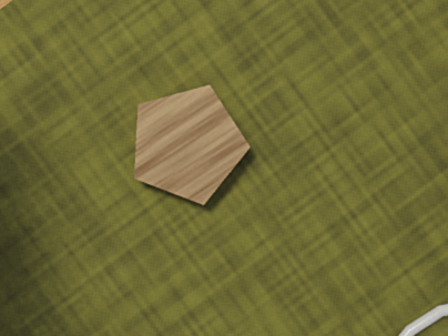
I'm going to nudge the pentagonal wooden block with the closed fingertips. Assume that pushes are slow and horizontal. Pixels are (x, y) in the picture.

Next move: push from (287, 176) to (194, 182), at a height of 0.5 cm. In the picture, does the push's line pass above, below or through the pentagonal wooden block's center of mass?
Below it

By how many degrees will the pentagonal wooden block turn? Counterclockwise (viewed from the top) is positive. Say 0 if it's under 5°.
-32
